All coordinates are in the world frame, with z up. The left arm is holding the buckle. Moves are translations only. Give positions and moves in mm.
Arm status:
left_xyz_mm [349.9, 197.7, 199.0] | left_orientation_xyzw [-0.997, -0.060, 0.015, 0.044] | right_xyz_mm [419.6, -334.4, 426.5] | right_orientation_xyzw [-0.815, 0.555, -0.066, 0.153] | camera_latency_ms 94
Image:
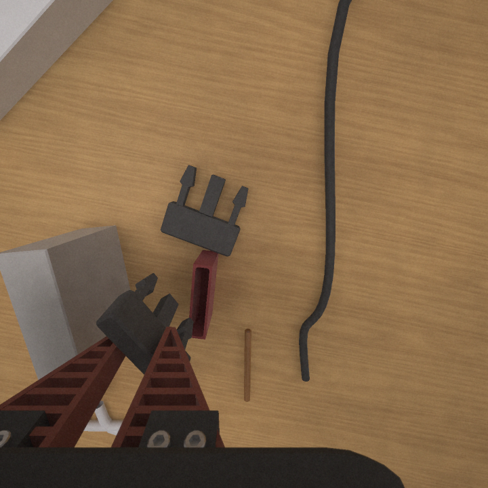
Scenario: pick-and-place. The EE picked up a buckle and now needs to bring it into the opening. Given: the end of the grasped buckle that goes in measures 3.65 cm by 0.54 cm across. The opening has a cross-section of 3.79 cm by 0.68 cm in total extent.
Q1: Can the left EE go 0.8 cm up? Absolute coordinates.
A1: [349.9, 197.7, 207.0]
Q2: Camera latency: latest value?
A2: 94 ms
